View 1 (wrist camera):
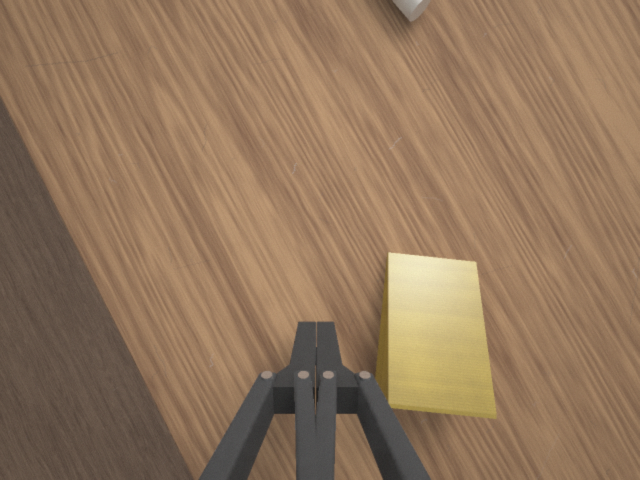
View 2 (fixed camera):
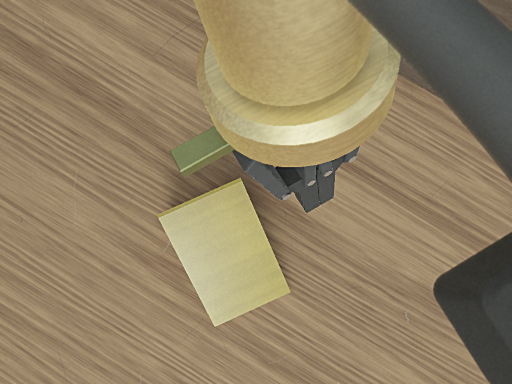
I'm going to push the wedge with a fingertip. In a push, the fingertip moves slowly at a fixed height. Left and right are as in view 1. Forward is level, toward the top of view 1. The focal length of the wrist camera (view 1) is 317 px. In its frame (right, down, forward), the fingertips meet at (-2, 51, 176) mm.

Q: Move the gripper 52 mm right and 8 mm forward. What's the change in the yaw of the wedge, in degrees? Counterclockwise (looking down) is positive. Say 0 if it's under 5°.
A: -9
